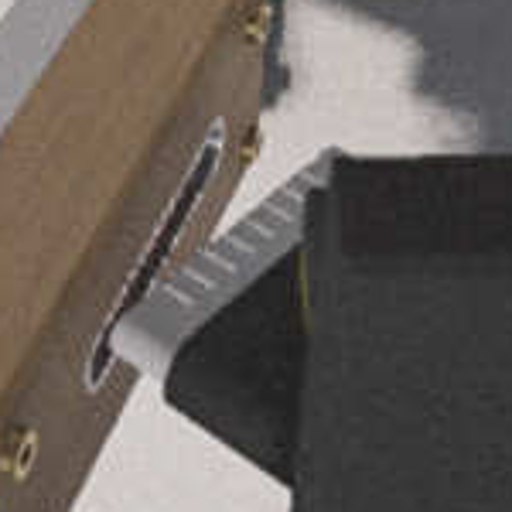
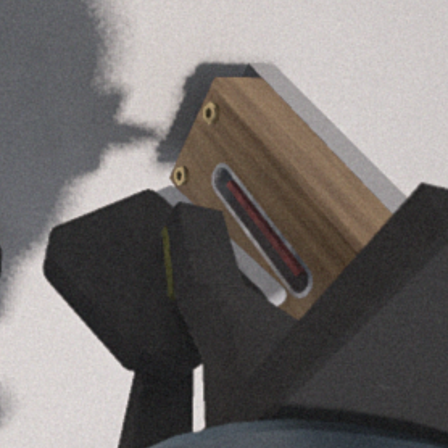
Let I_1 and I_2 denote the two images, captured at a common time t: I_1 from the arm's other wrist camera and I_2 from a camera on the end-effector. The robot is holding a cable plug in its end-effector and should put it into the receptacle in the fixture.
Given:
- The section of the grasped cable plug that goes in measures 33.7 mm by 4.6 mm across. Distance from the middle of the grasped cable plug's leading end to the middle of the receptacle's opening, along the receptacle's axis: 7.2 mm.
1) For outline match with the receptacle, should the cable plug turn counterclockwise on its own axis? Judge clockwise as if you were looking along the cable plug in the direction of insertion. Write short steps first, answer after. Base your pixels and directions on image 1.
Across its leading end, its midline runs from (110, 340) to (334, 155)
Matched to the receptacle, that would run from (110, 346) to (335, 149)
So it's rolled about 3° clockwise
=> yes

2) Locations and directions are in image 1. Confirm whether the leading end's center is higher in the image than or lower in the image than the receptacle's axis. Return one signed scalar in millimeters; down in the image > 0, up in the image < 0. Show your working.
Leading end at (229, 242), receptacle at (159, 247)
Gap along the axis ≈ 7.2 mm
Pushed straight in, it lands at (158, 223)
Its miss has a component of 23.6 px up in the image
Scale that way ≈ 10.25 px/mm
Offset = 23.6 / 10.25 = 2.3 mm
=> -2.3

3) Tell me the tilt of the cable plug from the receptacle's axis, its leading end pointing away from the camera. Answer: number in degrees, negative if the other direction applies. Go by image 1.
+13

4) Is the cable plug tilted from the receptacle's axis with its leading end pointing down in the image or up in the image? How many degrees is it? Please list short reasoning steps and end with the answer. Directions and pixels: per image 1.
Leading end at (229, 242)
10 mm back along its center line: (313, 294)
If it were straight, that would be at (330, 270)
The difference has a component of 27.0 px down in the image
At about 10.84 px/mm, that's 27.0 / 10.84 = 2.5 mm
Its back end leans asin(2.5 / 10) = 14° that way, so its leading end points up in the image
=> up, 14°

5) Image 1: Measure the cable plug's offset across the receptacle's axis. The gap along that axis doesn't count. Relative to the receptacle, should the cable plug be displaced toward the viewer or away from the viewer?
Away from the viewer

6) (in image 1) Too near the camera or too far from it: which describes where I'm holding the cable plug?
Too near the camera.
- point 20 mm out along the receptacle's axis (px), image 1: (356, 303)
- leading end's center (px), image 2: (222, 242)
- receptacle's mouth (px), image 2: (257, 226)
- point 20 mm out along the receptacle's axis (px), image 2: (175, 234)
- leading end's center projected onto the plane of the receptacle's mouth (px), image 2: (250, 239)
